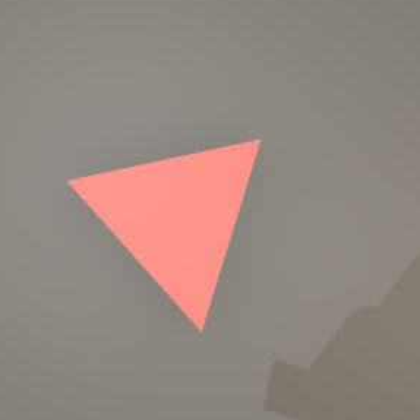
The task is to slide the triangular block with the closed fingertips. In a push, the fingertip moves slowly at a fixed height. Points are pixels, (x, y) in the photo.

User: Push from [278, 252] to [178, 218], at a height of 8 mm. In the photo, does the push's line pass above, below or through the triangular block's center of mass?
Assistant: Through it

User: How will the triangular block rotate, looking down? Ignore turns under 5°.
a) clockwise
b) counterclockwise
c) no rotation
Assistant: c
